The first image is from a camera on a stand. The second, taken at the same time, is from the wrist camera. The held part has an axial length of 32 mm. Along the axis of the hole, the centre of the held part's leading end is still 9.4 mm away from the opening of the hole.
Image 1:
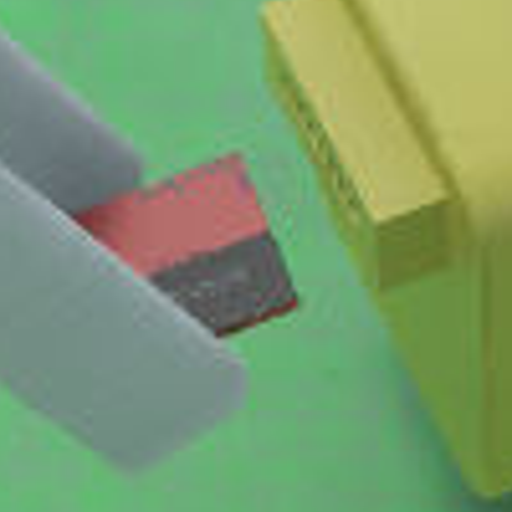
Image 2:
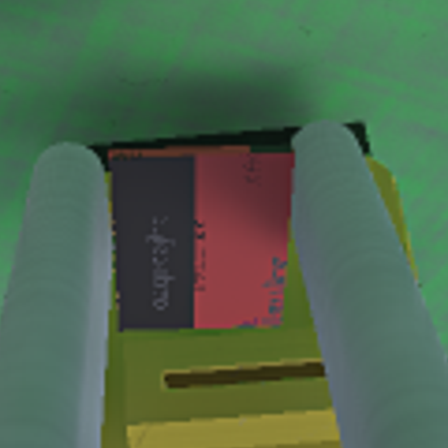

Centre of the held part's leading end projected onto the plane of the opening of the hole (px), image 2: (202, 359)
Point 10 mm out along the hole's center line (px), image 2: (244, 337)
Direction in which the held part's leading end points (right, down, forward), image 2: [0.07, 0.74, 0.67]
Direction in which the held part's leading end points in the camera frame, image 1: [0.92, -0.37, 0.08]
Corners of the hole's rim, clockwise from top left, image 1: (280, 71), (357, 215), (357, 228), (281, 84)
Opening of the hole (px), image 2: (245, 373)
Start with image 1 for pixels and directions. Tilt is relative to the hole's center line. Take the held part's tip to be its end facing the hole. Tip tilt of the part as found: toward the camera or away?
As found, the tip is tilted 9.9° toward the camera.
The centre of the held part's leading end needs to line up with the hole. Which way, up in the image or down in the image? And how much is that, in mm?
7.1 mm up
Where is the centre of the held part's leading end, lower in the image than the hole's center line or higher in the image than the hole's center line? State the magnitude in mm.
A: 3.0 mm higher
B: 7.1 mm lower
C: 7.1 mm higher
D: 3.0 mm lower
B
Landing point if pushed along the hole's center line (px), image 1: (339, 202)
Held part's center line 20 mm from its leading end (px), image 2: (201, 221)
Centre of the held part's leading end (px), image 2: (199, 324)
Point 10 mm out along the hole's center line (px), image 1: (244, 175)
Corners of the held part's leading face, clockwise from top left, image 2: (117, 322), (279, 316), (281, 326), (117, 332)
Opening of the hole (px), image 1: (318, 149)
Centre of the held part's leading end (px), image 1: (269, 227)
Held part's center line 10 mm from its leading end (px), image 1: (194, 257)
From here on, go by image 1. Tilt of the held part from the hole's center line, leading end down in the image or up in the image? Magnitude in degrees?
1.9° up
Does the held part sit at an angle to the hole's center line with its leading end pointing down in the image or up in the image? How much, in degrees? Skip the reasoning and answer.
1.9° up
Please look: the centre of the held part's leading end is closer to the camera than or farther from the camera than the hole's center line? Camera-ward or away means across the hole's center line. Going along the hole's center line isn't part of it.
Closer
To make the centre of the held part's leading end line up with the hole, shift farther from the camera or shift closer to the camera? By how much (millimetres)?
1.0 mm farther
